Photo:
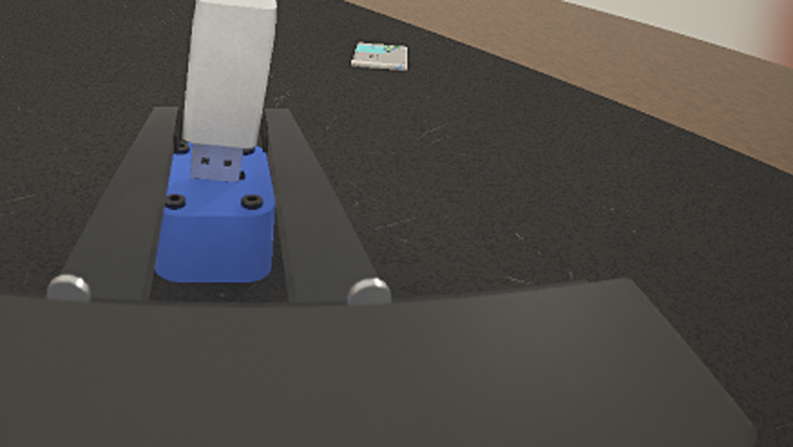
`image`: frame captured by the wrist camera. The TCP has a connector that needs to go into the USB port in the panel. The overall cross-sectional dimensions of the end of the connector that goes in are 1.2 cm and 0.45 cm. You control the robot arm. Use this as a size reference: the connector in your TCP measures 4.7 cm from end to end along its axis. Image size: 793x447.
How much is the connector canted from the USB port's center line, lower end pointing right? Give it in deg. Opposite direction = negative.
-6
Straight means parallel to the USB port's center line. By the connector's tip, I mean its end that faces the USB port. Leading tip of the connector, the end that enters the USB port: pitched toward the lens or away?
Away
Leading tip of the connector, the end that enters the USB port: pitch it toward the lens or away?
Toward the lens
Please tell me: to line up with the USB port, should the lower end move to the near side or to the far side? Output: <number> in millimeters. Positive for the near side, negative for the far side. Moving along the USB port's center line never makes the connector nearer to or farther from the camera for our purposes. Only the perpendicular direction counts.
-2.3
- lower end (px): [214, 175]
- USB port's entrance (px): [220, 175]
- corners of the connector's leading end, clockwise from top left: [190, 167], [238, 172], [238, 183], [189, 178]
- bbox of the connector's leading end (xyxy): [189, 167, 238, 183]
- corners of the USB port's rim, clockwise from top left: [195, 170], [244, 170], [245, 179], [194, 179]
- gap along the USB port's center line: 1.1 mm
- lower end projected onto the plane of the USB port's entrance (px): [214, 179]
